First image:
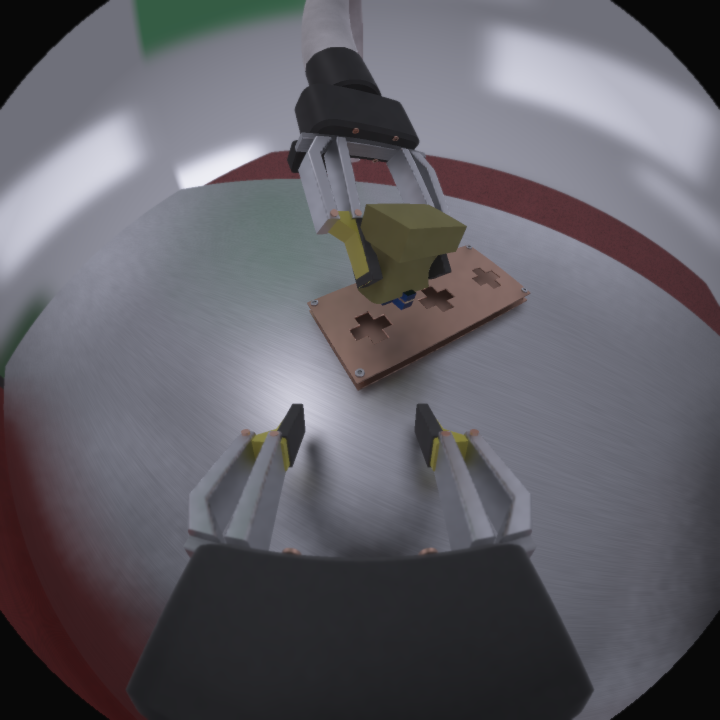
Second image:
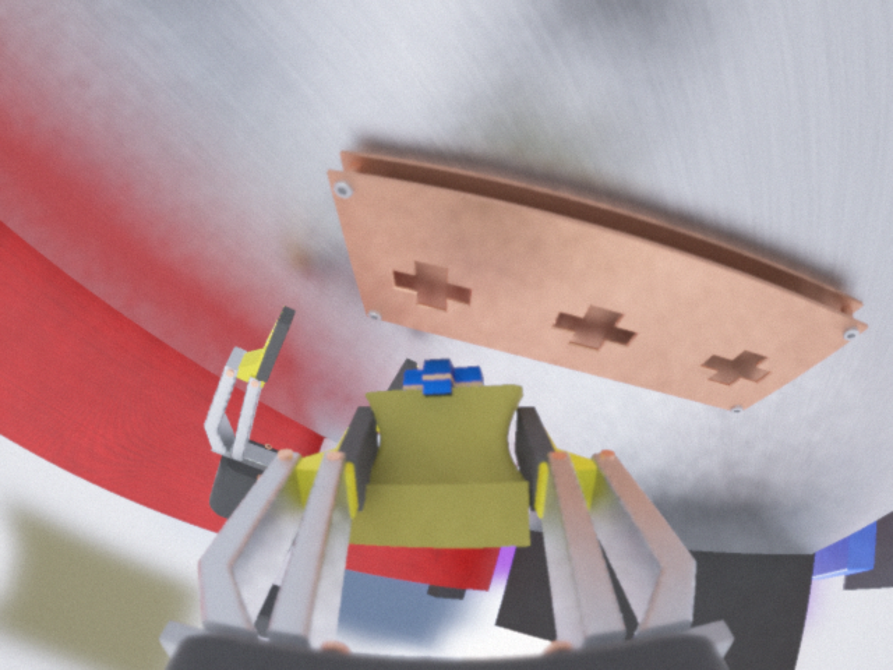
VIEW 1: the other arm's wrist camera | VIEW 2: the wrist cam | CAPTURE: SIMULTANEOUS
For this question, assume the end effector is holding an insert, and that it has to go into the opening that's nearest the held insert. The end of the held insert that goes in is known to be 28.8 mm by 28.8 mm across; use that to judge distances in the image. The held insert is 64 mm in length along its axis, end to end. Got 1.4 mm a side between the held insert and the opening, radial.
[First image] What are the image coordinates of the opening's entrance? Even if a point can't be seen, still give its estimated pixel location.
[370, 326]
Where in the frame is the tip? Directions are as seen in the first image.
[392, 297]
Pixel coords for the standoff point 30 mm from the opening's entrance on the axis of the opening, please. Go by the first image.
[369, 298]
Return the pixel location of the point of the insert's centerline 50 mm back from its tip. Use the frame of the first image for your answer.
[414, 234]
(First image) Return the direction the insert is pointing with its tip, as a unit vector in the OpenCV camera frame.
[-0.20, 0.63, 0.75]
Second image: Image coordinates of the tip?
[444, 371]
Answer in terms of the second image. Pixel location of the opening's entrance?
[430, 288]
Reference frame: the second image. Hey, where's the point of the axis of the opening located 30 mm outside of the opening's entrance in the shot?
[406, 354]
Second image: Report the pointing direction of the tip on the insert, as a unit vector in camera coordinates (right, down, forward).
[0.00, -0.91, 0.42]
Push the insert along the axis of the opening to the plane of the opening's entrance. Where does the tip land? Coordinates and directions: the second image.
[464, 306]
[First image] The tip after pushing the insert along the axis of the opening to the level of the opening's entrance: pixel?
[390, 325]
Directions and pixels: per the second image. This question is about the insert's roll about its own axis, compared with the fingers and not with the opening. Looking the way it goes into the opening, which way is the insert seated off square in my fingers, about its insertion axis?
Counterclockwise
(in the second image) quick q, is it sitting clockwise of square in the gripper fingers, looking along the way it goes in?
no
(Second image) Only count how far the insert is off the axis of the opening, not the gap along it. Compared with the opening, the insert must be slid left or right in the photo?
Left
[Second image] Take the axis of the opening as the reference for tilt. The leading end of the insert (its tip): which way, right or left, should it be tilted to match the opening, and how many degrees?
Right, 16°
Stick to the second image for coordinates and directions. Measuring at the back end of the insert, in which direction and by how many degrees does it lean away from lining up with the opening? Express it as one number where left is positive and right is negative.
-16°
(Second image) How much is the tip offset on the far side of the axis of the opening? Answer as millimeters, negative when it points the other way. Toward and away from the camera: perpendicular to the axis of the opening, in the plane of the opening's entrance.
4
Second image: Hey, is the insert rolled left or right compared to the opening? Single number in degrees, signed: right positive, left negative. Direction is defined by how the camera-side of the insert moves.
-11
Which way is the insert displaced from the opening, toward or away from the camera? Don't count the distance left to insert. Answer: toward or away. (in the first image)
away
